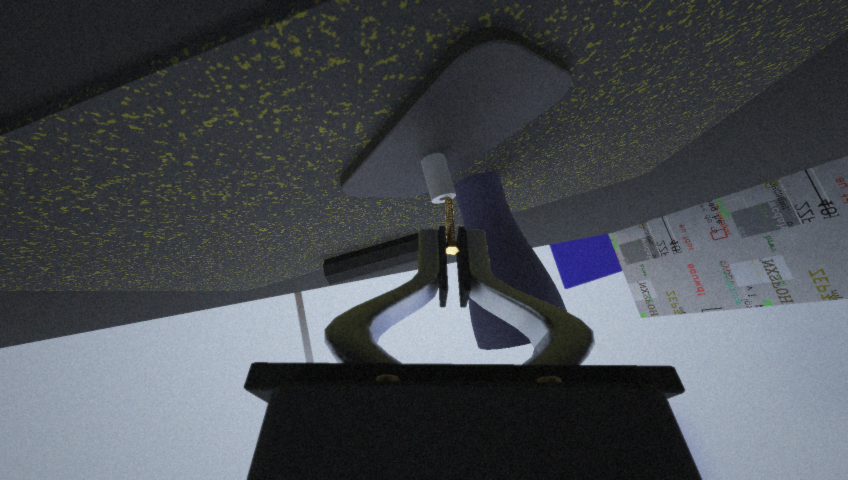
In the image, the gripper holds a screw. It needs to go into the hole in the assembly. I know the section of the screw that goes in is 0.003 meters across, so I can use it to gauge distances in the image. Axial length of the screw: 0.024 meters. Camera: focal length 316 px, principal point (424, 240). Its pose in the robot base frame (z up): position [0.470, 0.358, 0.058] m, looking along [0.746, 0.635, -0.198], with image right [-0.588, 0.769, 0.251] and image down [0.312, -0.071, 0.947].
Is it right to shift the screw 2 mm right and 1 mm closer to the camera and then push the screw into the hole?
No. That move goes the wrong way. Tilt the screw's rear end 8.8° right and 29.1° farther from the camera, pivoting on its tip. Move the screw 2 mm left and 1 mm closer to the camera. Then push it straight in.
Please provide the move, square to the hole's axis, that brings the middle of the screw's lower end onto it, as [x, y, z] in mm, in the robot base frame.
[0.8, -1.5, 0.0]
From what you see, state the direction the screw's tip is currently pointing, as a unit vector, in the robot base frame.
[0.22, 0.45, -0.86]
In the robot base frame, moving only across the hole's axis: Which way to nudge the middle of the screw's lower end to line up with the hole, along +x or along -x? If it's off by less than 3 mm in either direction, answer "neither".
neither
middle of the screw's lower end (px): (448, 199)
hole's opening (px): (443, 198)
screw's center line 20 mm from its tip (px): (451, 240)
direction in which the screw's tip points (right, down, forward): [0.00, -0.78, 0.62]
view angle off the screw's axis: 44.4°
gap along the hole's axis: 1 mm
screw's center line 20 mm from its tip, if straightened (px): (462, 249)
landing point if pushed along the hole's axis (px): (447, 197)
